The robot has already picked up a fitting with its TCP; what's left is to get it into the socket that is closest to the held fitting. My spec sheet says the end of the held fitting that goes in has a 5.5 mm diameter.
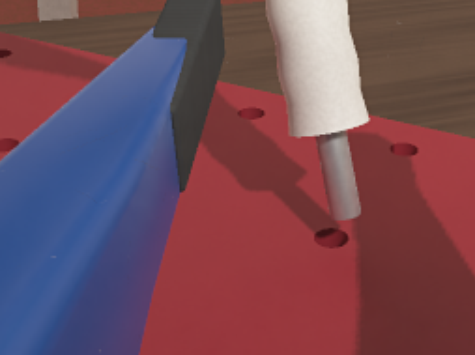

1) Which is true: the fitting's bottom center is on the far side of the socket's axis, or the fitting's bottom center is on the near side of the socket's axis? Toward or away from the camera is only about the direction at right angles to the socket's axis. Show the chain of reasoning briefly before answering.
Bottom at (346, 216), socket at (331, 238)
Gap along the axis ≈ 6.4 mm
Pushed straight in, it lands at (344, 247)
Its miss has a component of 8.6 px to the near side
Scale that way ≈ 3.2 px/mm
Offset = 8.6 / 3.2 = 2.7 mm
Answer: Near side

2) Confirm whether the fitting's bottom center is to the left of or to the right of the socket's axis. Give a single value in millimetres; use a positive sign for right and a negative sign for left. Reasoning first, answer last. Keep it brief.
Bottom at (346, 216), socket at (331, 238)
Gap along the axis ≈ 6.4 mm
Pushed straight in, it lands at (344, 247)
Its miss has a component of 13.7 px right
Scale that way ≈ 5.58 px/mm
Offset = 13.7 / 5.58 = 2.5 mm
Answer: +2.5

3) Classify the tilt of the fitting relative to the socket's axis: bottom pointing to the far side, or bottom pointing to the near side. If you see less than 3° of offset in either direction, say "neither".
Near side

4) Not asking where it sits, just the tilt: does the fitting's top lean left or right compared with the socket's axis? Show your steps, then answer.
Bottom at (346, 216)
30 mm back along its center line: (314, 48)
If it were straight, that would be at (353, 57)
The difference has a component of 40.0 px left
At about 5.93 px/mm, that's 40.0 / 5.93 = 6.7 mm
Its top leans asin(6.7 / 30) = 13° that way, so its bottom points right
Answer: Left
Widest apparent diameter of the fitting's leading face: 31 px
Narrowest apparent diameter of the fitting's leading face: 8 px
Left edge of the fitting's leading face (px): (330, 218)
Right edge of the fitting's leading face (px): (361, 213)
